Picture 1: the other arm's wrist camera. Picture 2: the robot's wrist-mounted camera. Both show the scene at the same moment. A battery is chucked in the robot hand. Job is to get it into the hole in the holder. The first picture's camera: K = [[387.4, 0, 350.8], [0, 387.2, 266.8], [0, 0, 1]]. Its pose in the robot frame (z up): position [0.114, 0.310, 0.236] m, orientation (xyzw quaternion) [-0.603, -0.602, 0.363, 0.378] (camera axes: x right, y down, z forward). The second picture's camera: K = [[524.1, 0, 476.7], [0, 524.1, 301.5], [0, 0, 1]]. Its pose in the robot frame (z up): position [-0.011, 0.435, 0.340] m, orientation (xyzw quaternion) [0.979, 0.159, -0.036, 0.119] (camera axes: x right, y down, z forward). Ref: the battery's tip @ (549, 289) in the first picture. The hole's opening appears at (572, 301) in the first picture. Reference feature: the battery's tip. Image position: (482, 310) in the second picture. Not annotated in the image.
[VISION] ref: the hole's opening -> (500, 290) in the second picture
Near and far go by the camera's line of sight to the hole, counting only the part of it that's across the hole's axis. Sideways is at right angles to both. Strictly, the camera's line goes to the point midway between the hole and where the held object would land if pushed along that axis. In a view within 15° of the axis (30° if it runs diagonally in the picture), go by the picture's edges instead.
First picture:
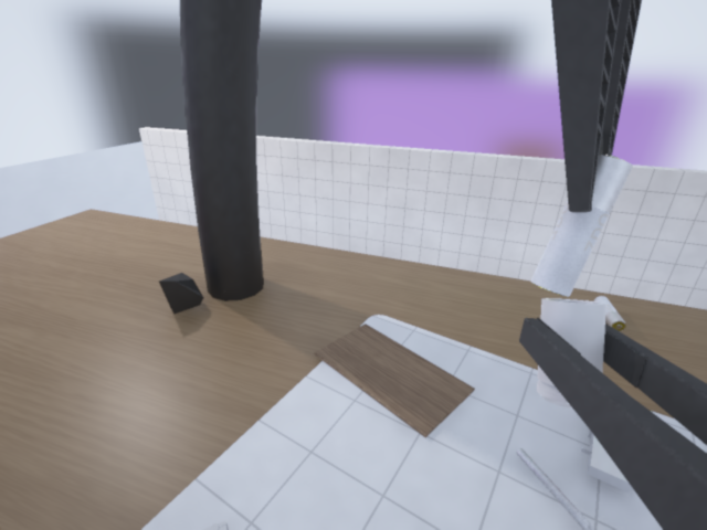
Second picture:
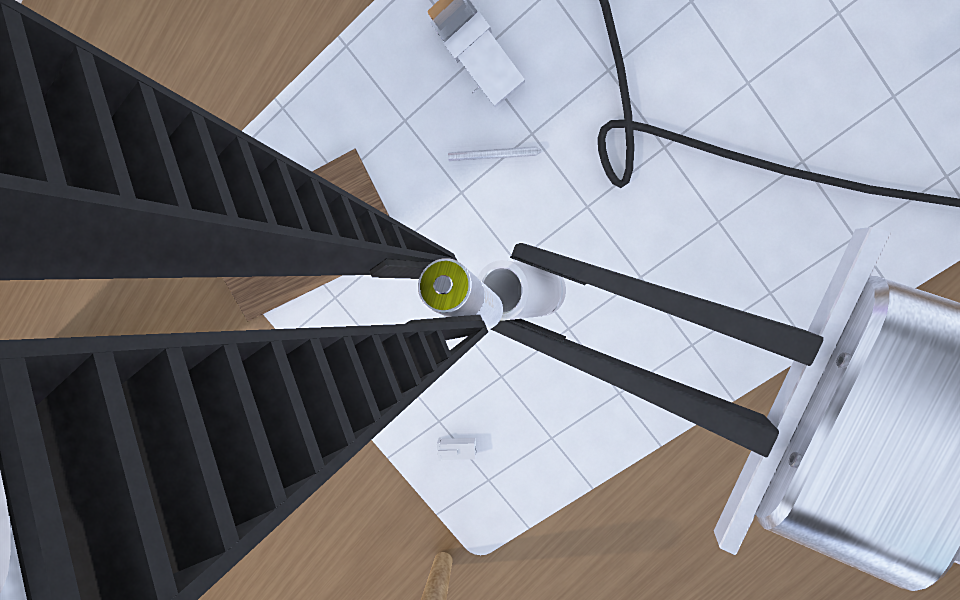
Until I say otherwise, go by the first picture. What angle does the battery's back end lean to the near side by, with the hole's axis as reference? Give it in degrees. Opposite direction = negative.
4
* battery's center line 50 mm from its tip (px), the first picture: (610, 160)
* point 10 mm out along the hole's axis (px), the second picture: (486, 290)
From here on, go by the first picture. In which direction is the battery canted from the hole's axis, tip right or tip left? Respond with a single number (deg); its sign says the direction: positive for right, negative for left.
-20
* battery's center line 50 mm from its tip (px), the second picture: (443, 285)
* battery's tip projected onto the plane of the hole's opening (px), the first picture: (548, 299)
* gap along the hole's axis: 4.1 mm
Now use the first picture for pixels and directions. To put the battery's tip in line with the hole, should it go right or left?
right
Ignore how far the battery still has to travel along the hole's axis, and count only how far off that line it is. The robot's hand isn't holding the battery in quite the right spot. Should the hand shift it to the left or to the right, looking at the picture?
It should shift it to the right.
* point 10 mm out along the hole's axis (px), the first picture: (574, 274)
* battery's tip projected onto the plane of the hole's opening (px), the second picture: (488, 309)
